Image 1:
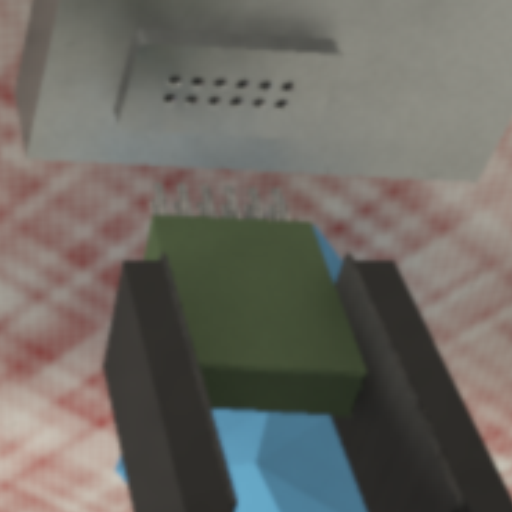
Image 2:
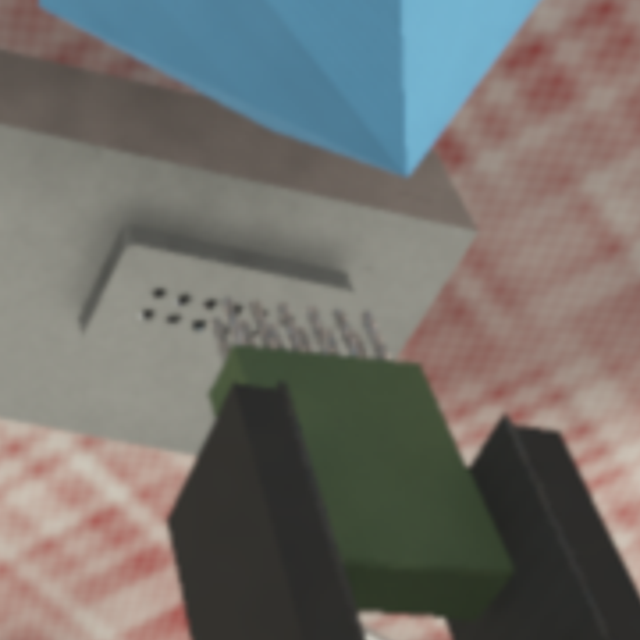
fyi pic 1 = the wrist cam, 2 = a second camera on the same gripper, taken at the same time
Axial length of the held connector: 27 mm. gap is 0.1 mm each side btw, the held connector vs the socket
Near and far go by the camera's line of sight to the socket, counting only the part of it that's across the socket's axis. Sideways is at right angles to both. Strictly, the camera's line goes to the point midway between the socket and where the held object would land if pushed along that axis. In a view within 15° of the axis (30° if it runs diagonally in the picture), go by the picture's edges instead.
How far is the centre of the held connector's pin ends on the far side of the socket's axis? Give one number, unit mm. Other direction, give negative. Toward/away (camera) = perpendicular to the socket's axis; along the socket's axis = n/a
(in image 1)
6.4
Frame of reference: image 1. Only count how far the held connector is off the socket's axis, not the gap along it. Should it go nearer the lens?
Yes
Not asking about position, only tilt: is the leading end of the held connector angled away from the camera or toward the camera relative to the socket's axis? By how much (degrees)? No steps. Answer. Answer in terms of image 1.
Away, 5°
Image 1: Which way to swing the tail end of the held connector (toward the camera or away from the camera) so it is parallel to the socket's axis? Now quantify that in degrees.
Away, 5°
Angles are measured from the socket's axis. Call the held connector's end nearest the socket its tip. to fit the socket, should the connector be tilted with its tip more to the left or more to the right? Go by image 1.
left
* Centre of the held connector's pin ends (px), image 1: (214, 196)
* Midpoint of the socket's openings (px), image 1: (228, 93)
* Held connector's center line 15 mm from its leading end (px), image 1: (242, 296)
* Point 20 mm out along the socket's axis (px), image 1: (279, 223)
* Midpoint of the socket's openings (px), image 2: (217, 318)
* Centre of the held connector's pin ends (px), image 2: (290, 318)
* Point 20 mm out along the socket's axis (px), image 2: (265, 483)
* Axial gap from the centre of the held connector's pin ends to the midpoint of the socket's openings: 8.2 mm
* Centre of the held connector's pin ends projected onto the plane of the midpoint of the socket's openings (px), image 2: (269, 256)
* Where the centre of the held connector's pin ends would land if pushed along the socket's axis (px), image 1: (197, 146)
